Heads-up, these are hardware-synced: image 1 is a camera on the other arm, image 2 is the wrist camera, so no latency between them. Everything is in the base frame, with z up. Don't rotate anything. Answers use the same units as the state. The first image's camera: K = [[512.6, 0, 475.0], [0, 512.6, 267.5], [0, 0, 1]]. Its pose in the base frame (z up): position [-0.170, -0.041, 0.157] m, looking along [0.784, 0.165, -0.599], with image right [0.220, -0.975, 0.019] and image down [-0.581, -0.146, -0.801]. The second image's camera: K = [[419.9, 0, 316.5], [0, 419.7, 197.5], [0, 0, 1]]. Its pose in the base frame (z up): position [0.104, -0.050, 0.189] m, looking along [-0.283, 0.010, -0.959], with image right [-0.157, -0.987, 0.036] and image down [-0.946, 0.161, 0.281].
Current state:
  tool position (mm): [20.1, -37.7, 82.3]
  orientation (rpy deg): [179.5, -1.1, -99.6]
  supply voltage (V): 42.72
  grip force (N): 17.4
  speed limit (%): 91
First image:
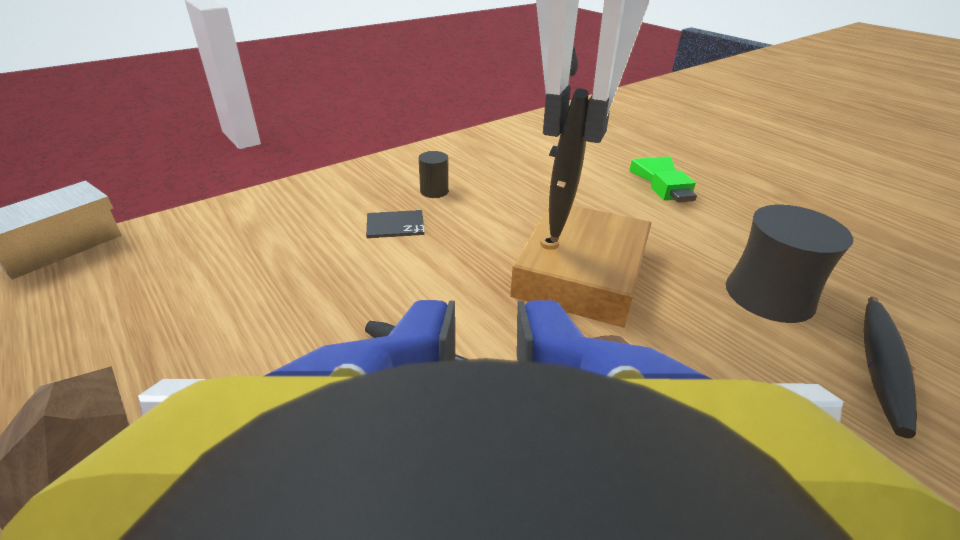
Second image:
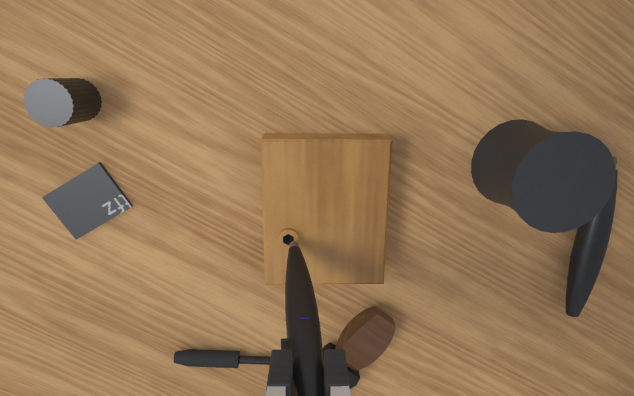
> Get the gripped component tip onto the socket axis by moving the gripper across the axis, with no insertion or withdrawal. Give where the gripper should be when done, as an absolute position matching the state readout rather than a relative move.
[21.5, -35.7, 82.3]

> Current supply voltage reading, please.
42.72 V
